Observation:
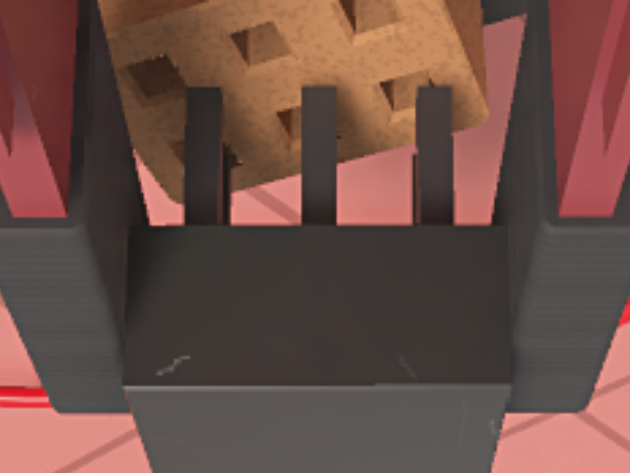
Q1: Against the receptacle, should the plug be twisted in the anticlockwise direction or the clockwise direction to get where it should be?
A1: anticlockwise

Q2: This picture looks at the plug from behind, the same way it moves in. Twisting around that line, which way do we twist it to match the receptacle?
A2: Counterclockwise.

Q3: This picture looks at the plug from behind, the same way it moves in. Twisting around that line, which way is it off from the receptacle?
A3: Clockwise.

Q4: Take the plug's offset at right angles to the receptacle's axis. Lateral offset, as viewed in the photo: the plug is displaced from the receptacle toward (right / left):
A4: Right

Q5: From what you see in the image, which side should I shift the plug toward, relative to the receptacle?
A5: The left

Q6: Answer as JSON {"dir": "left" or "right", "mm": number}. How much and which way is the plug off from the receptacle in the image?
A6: {"dir": "right", "mm": 4}

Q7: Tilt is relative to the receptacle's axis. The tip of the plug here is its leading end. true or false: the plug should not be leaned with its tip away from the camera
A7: false

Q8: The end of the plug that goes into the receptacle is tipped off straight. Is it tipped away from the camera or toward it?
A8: toward

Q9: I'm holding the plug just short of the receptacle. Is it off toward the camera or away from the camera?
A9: It's off away from the camera.

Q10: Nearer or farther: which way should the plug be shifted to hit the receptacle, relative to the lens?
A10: Nearer

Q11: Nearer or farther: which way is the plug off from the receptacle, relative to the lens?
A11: Farther
